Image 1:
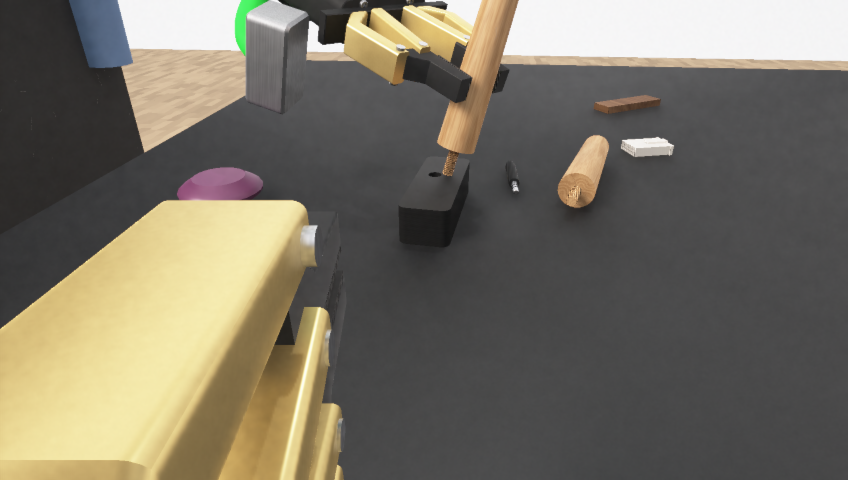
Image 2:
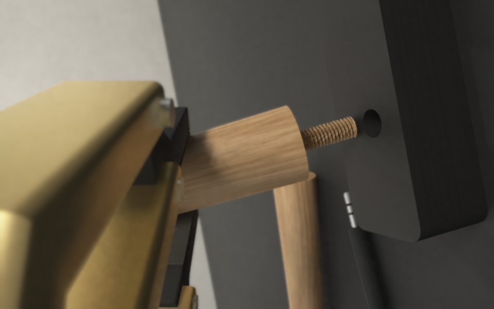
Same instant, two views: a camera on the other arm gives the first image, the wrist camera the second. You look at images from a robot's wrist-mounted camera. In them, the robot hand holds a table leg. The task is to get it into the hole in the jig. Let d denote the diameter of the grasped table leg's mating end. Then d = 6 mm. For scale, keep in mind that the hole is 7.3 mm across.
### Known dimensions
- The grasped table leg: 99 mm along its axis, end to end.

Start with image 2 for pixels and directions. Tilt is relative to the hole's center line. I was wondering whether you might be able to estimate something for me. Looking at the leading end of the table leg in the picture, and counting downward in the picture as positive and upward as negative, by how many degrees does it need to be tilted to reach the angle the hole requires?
+6°
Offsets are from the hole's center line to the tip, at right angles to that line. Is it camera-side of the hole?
No.
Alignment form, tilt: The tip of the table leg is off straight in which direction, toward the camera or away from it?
The tip is off straight by 14° toward the camera.
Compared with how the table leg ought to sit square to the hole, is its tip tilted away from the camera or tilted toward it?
Toward it
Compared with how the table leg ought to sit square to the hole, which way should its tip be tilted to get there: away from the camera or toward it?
Away from the camera
